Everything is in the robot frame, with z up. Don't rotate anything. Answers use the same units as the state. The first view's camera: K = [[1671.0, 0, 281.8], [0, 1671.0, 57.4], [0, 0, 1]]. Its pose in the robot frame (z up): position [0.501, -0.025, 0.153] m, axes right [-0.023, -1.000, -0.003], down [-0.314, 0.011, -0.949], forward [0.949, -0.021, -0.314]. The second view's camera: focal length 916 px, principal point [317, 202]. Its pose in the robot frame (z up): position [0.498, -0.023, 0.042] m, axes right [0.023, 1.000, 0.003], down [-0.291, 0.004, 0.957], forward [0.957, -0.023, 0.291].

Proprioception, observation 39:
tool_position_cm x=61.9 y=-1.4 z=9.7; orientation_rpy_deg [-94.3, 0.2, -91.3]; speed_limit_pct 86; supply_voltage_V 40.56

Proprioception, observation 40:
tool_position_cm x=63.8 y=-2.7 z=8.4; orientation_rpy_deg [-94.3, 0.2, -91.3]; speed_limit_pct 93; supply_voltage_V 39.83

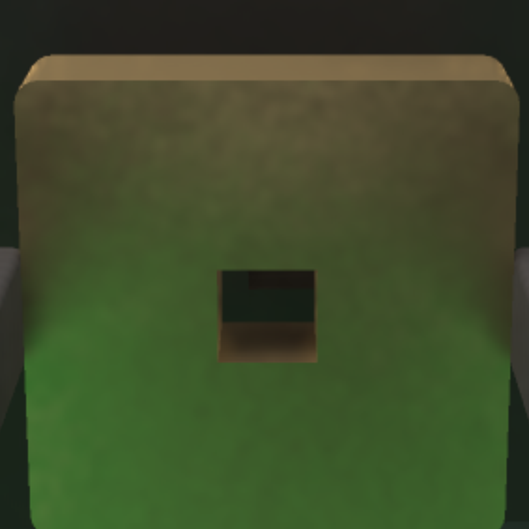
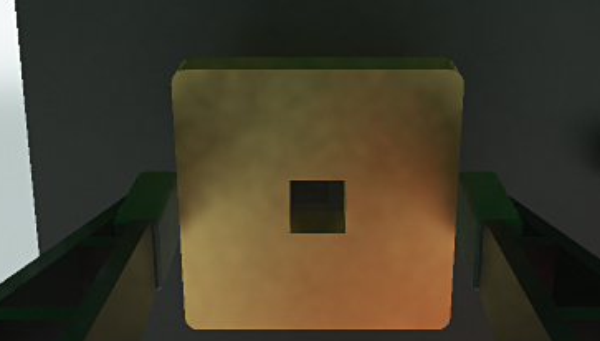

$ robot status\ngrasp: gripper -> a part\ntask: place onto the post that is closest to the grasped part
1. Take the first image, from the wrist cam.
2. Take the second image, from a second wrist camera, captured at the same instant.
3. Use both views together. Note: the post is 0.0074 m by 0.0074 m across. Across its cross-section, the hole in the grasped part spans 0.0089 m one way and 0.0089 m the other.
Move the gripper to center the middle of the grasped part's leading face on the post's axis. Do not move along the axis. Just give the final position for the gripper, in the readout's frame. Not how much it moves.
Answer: x=63.8 y=-2.9 z=8.4

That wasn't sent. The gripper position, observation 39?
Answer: x=61.9 y=-1.4 z=9.7
